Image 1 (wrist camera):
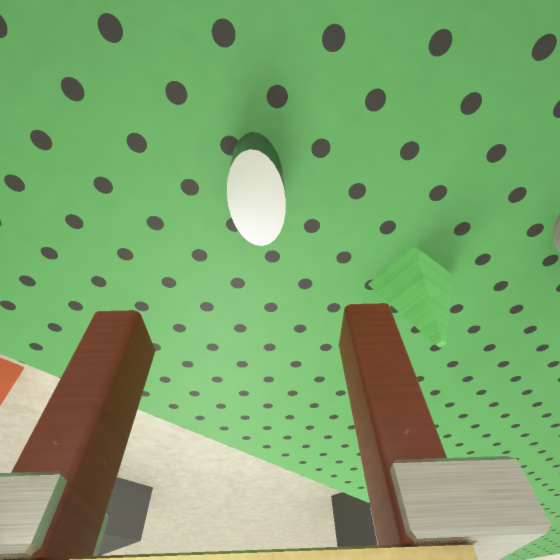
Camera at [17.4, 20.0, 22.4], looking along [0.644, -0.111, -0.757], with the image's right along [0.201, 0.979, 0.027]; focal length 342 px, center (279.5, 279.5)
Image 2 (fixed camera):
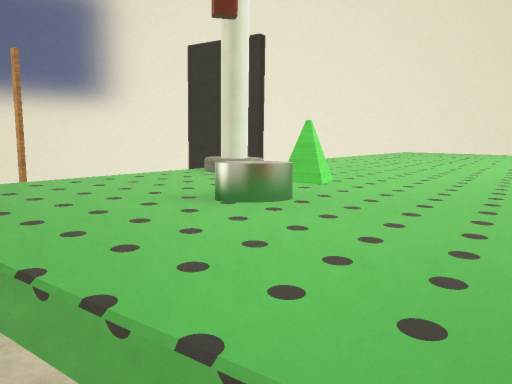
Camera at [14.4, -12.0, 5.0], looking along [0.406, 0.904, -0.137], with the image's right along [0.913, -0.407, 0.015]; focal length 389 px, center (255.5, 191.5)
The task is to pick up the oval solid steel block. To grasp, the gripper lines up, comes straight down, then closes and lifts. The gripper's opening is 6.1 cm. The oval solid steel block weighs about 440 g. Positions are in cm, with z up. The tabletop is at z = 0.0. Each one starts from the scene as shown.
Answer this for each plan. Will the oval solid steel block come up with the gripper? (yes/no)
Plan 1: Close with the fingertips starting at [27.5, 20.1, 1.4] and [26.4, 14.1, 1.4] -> yes
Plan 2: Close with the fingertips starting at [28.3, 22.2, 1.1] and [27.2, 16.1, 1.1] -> no
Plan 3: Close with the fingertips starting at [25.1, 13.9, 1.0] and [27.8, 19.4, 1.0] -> yes
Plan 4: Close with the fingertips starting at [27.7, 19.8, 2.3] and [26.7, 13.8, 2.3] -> yes
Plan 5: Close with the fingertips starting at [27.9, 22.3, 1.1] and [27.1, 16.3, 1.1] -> no
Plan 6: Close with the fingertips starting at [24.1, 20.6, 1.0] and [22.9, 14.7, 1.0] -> no
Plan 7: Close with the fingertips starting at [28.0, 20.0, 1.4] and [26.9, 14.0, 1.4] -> yes
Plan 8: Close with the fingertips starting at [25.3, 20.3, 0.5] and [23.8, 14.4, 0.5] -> yes
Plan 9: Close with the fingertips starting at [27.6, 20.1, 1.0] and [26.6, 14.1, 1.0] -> yes
